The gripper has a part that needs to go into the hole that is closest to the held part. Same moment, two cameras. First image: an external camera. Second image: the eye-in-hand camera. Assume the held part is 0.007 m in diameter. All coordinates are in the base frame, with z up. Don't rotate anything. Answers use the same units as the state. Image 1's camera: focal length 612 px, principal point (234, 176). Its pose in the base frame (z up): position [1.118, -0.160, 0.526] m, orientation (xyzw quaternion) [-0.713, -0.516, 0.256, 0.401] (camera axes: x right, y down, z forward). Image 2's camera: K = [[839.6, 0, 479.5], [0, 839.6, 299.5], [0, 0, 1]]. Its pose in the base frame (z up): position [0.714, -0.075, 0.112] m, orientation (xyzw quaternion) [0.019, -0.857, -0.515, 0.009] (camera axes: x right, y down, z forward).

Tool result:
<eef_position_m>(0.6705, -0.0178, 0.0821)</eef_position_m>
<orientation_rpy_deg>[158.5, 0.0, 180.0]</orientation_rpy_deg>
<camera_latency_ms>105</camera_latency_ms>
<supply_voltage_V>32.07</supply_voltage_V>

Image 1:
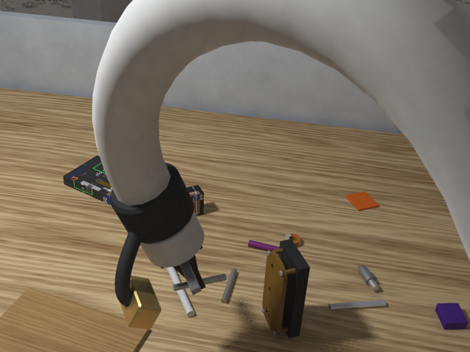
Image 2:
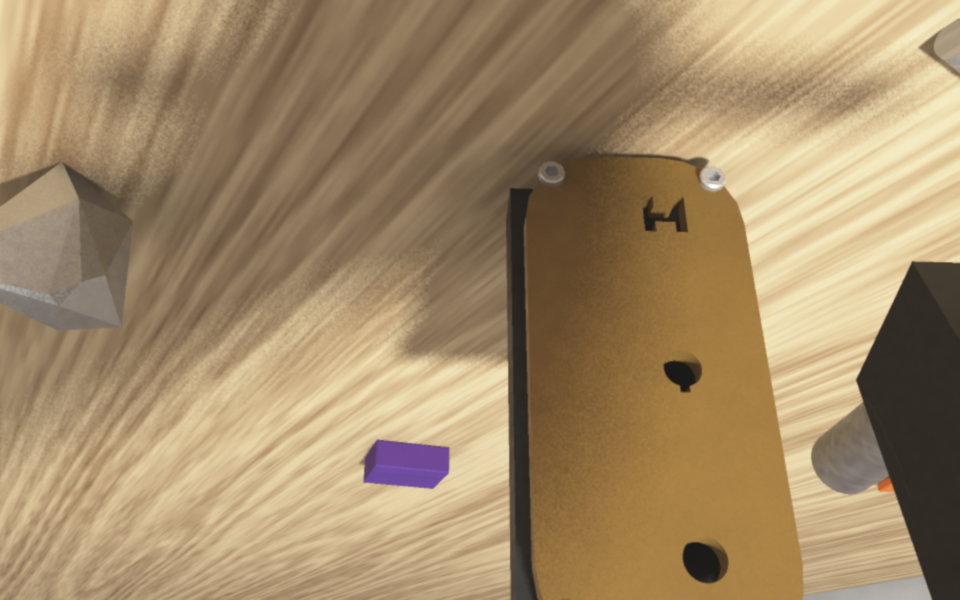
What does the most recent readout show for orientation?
[158.5, 0.0, 180.0]

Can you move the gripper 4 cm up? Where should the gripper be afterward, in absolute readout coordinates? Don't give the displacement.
(0.6705, -0.0178, 0.1221)
